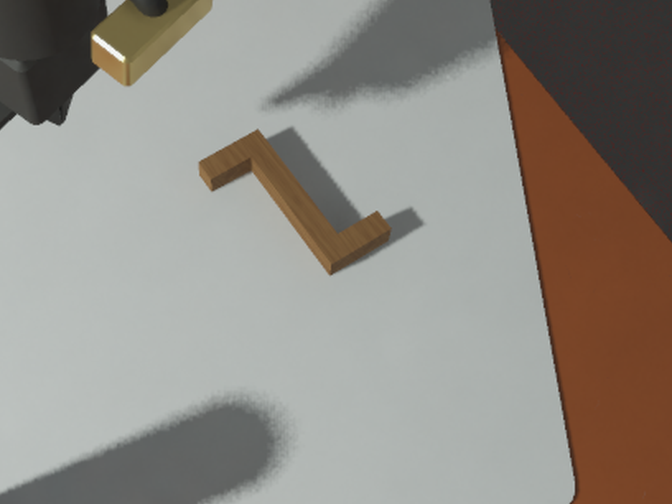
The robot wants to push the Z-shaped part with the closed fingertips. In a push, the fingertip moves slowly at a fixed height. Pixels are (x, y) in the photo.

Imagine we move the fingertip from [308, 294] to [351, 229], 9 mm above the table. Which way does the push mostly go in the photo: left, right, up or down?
up

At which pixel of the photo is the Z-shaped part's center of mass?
[293, 201]

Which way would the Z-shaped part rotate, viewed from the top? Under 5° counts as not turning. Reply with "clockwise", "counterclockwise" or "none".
counterclockwise
